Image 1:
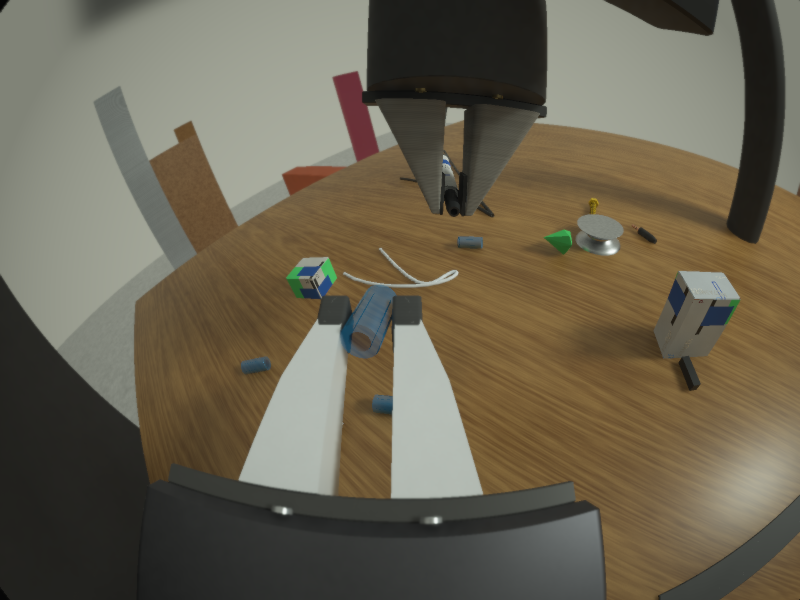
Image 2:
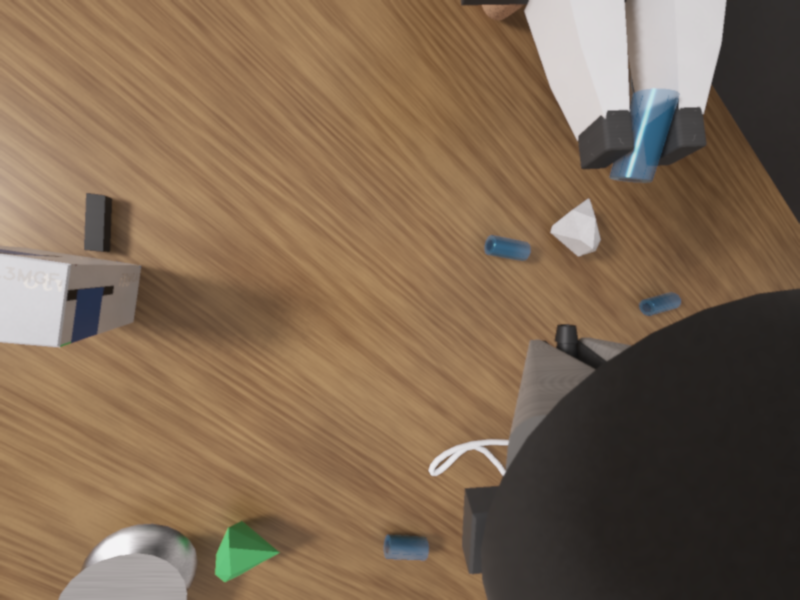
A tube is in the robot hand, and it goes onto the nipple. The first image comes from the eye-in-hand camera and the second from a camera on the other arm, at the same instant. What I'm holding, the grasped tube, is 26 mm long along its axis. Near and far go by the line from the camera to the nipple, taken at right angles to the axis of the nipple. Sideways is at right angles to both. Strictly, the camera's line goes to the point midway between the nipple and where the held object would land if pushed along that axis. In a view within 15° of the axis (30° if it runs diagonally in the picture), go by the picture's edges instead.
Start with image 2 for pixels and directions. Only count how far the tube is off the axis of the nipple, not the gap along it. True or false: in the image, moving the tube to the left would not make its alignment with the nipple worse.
True
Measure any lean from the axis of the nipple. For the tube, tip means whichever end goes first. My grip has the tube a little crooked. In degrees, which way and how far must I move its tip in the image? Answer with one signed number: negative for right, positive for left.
-14°
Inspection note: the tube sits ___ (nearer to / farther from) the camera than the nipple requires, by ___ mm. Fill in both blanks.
Farther from, 28 mm
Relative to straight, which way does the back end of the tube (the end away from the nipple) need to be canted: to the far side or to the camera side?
Far side
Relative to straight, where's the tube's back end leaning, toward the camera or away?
It's leaning toward the camera.
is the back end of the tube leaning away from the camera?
no
